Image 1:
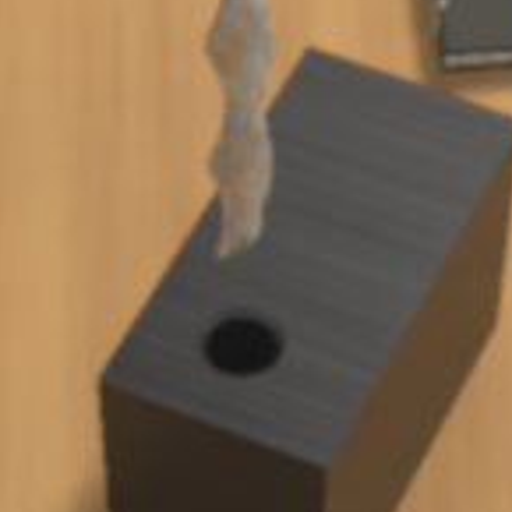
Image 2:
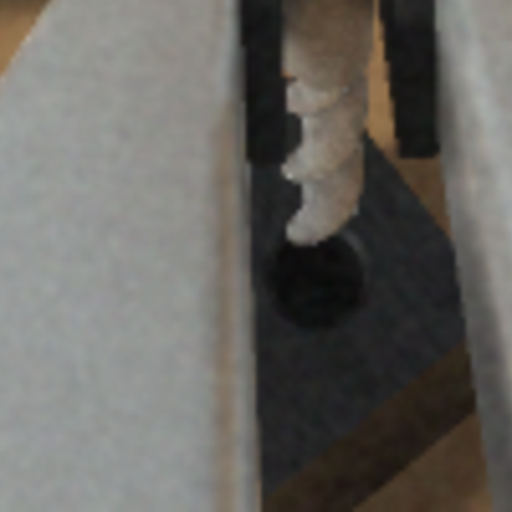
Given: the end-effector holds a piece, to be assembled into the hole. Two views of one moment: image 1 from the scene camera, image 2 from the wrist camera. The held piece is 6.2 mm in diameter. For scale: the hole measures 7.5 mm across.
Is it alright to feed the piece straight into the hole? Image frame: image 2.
Yes. It's lined up and straight, so push it straight in.
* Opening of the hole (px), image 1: [241, 341]
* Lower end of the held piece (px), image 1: [239, 238]
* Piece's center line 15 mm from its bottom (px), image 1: [238, 132]
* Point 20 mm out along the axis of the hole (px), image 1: [241, 212]
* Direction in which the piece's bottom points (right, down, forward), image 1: [0.03, 0.53, 0.85]
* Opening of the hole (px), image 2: [317, 273]
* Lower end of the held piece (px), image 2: [321, 217]
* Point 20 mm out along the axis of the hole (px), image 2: [319, 202]
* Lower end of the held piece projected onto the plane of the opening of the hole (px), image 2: [320, 274]
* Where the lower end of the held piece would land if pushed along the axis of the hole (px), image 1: [239, 342]
